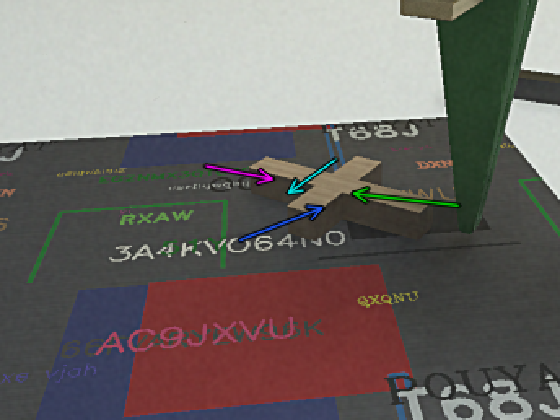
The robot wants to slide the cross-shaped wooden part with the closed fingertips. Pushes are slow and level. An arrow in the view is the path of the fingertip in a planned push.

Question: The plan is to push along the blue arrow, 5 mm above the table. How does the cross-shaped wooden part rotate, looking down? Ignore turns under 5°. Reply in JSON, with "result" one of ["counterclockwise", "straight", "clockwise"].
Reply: {"result": "counterclockwise"}
